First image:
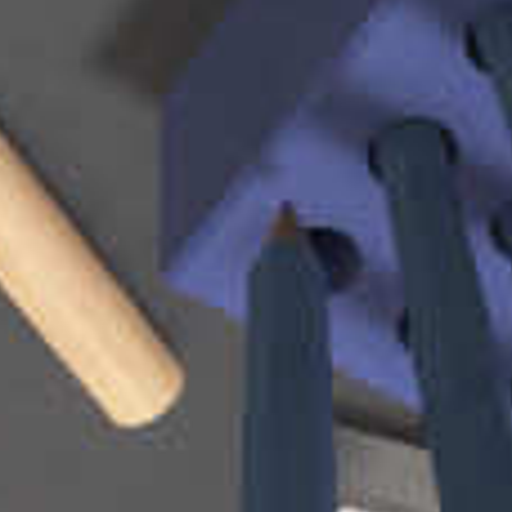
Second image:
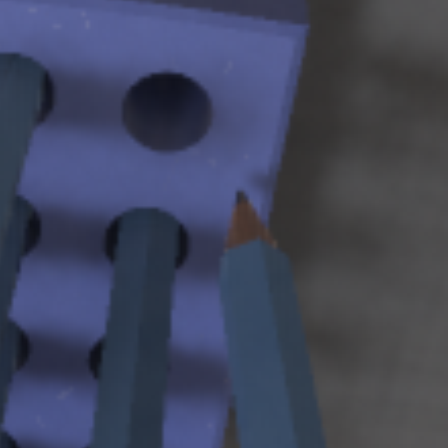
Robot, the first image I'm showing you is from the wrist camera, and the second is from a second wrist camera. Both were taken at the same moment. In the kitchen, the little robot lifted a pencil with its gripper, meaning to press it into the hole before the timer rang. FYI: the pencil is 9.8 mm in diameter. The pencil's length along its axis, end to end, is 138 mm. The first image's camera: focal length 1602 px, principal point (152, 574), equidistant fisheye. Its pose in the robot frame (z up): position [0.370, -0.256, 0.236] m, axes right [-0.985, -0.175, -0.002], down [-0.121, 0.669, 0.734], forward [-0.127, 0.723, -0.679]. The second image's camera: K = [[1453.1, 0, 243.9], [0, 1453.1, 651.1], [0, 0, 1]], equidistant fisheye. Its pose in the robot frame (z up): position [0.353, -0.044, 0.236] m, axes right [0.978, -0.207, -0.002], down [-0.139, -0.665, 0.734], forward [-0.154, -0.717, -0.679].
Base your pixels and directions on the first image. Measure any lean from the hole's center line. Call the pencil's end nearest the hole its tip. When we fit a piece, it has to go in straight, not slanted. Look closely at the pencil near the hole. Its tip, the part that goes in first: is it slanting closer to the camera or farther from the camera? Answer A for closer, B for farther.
B

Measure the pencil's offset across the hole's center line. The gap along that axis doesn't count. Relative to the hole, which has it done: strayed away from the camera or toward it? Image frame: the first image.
toward

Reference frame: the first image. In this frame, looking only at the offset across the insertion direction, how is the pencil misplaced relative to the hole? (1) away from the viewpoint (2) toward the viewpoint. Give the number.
2

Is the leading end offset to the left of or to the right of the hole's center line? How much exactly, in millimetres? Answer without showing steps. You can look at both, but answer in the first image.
3.3 mm left

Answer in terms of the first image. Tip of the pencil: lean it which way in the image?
Left

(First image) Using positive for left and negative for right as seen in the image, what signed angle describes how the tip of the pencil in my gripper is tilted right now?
-3°
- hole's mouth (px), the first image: (318, 263)
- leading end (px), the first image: (286, 203)
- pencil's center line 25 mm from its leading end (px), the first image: (288, 299)
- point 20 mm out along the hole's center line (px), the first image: (330, 351)
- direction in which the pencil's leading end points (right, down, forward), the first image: [0.06, -0.66, 0.75]
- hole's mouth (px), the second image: (167, 112)
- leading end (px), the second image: (240, 192)
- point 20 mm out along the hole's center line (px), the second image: (159, 181)
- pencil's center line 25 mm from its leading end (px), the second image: (258, 299)
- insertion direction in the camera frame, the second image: [0.00, -0.73, 0.68]
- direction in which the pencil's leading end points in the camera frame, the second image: [-0.09, -0.78, 0.62]
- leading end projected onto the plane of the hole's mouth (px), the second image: (240, 177)
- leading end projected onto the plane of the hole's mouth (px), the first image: (284, 184)
